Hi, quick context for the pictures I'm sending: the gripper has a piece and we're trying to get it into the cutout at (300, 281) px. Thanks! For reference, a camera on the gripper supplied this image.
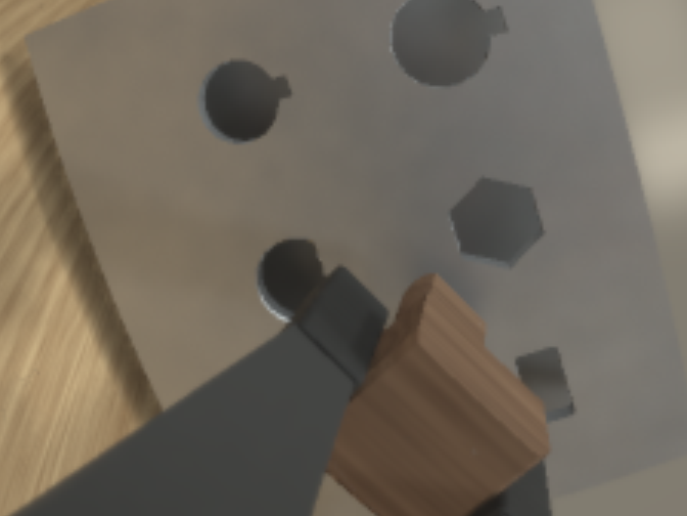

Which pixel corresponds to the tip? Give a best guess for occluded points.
[442, 313]
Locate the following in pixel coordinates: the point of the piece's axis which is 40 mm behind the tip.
[424, 419]
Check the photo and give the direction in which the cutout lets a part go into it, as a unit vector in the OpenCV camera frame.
[-0.06, -0.16, 0.99]
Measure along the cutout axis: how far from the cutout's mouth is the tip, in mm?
5 mm
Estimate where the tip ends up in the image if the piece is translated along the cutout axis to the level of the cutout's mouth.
[442, 303]
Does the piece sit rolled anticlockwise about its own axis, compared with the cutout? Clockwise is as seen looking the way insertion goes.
Yes
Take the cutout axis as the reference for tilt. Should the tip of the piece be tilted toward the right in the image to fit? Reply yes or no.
no
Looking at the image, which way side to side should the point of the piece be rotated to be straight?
Left
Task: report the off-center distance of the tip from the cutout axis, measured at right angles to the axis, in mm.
26 mm
